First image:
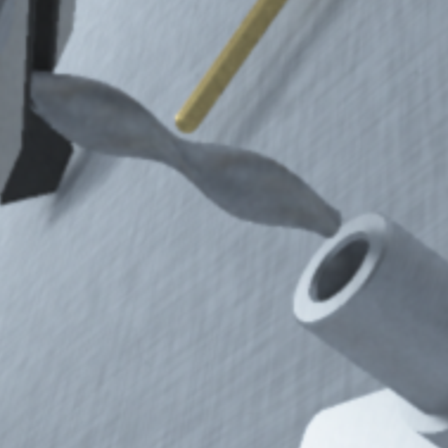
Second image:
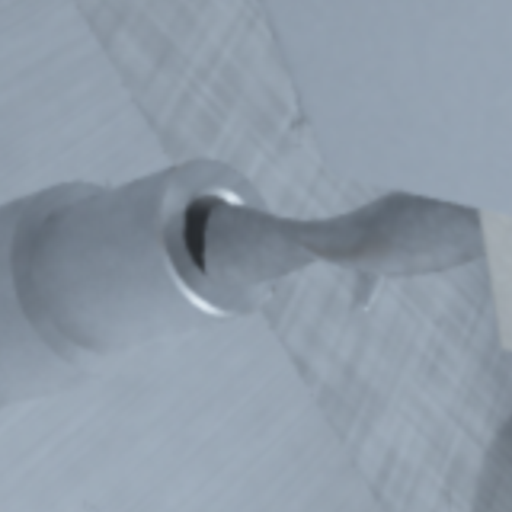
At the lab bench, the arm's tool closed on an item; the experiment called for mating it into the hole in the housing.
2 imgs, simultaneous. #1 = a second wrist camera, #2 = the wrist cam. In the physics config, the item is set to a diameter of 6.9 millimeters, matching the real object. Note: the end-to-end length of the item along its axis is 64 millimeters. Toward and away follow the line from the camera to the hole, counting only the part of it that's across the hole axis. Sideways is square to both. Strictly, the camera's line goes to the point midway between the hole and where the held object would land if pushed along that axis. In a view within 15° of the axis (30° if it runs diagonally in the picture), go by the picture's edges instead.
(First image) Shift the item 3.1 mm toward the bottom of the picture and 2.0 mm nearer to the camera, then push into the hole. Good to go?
Not yet. Tilt the item's rear end 12 degrees toward the top of the picture and 7 degrees nearer to the camera, pivoting on its leading end. Then make that move, and slide it straight in.
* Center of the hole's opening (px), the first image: (338, 267)
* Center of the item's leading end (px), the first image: (331, 223)
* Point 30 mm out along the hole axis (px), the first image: (105, 95)
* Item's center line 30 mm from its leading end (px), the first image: (63, 101)
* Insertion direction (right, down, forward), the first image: [0.81, 0.55, 0.21]
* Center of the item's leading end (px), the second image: (216, 245)
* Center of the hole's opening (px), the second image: (222, 237)
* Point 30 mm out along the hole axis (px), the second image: (485, 150)
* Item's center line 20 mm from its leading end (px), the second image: (421, 231)
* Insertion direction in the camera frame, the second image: [-0.81, 0.14, 0.57]
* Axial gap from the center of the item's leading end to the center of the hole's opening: 2.6 mm
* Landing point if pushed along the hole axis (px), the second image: (195, 252)
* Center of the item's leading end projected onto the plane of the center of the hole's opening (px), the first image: (351, 238)
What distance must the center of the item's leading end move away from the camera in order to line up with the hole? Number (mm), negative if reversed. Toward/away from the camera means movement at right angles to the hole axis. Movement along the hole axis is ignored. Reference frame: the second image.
3.6
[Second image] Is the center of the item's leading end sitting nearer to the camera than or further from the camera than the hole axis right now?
Nearer
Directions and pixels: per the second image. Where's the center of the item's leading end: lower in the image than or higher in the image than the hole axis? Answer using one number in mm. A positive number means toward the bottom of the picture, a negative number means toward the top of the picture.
0.5
